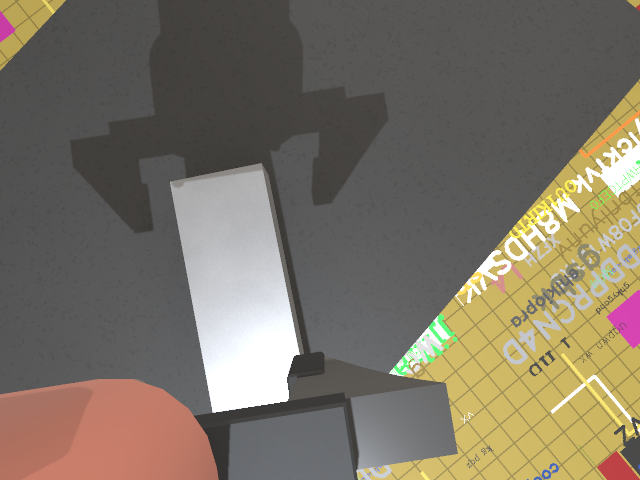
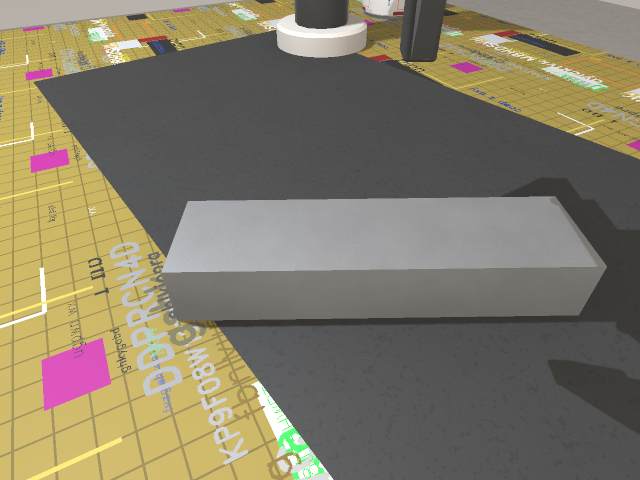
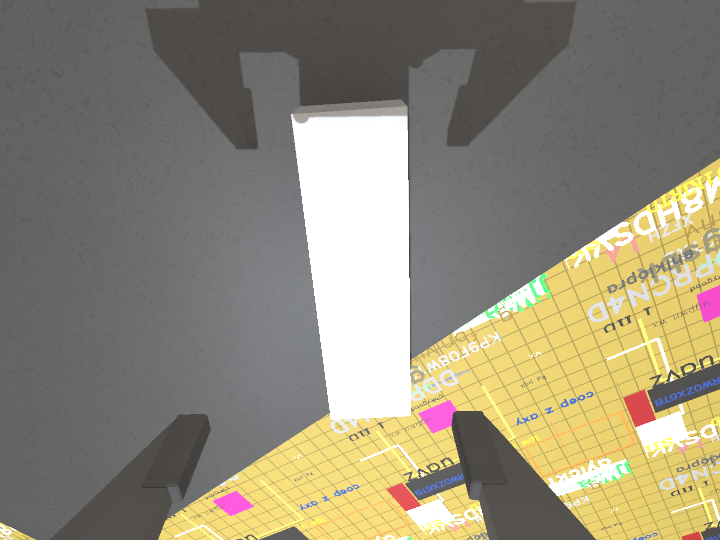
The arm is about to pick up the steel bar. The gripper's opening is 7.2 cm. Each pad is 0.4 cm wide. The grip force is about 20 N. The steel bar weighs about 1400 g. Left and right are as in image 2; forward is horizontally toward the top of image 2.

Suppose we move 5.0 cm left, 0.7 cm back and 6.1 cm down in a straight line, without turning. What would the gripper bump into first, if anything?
Nothing
